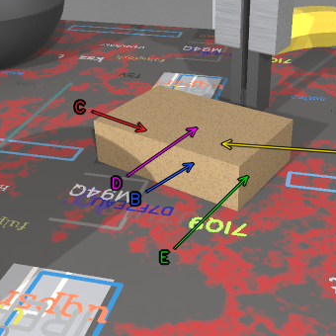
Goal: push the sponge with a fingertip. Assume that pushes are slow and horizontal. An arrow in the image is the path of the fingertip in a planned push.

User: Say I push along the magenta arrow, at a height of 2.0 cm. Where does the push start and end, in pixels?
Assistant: From (127, 175) to (196, 128)

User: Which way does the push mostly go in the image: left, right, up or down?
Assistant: right

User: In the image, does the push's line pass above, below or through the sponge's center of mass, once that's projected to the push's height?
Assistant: Through it

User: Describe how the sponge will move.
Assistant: It slides along with almost no turn.
